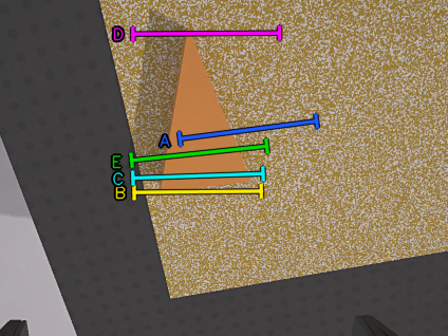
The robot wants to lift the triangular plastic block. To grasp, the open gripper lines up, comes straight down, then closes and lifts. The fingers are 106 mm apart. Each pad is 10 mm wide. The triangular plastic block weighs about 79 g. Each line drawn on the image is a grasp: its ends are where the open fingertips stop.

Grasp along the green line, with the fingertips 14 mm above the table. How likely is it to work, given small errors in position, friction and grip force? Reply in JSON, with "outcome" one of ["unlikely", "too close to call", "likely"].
{"outcome": "likely"}
